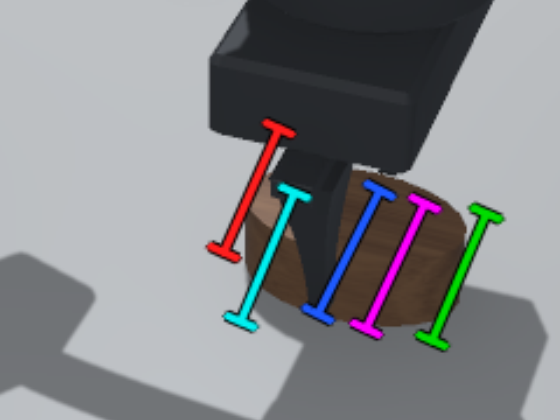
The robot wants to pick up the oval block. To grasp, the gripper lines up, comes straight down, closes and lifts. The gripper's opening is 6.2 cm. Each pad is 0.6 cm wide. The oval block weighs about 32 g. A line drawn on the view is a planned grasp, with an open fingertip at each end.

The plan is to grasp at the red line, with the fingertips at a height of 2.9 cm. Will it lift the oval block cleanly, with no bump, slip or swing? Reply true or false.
false
